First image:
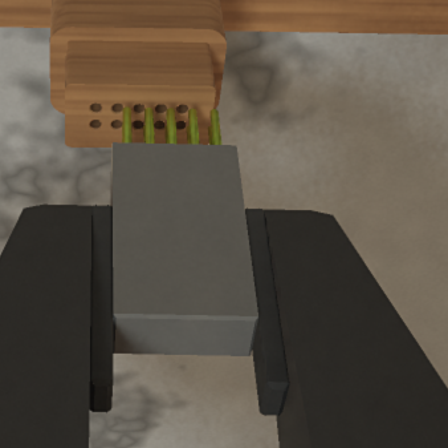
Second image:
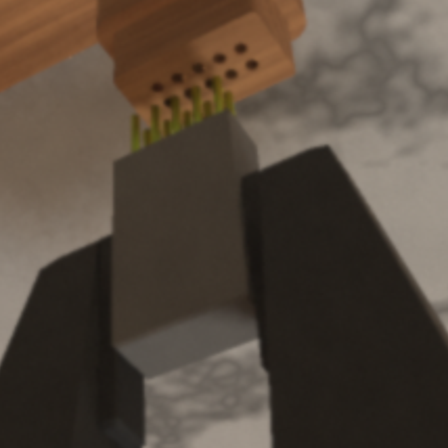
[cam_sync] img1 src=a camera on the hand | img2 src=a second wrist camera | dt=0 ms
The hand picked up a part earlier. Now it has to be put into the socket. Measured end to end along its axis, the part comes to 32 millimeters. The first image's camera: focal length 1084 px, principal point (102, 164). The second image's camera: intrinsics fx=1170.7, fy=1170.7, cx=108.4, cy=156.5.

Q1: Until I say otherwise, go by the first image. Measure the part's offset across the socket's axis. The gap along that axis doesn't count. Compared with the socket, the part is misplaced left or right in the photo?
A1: Right

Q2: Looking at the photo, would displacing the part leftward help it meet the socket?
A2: Yes

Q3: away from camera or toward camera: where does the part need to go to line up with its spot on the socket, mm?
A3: away from camera, 0.7 mm
